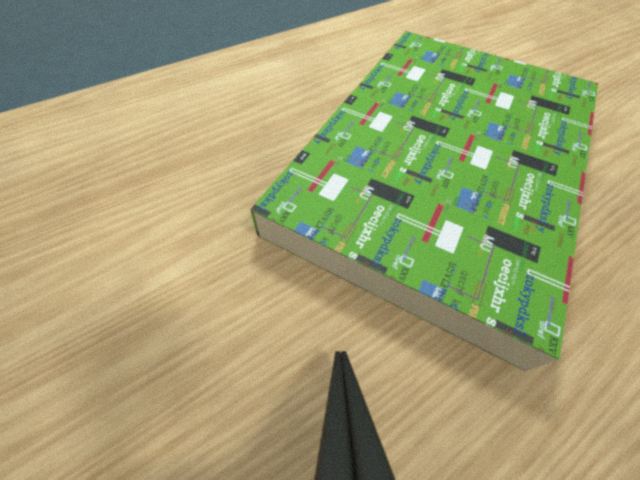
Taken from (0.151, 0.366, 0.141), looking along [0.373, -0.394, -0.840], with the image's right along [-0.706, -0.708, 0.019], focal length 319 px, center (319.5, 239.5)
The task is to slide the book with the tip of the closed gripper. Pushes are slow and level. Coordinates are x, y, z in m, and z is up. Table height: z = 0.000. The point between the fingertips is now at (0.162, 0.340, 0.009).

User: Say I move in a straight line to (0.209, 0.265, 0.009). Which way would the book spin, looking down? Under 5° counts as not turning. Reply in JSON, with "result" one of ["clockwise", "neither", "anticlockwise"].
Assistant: {"result": "clockwise"}

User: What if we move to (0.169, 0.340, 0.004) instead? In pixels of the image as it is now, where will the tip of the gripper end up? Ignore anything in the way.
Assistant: (326, 356)

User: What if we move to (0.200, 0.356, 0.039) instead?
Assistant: (232, 298)
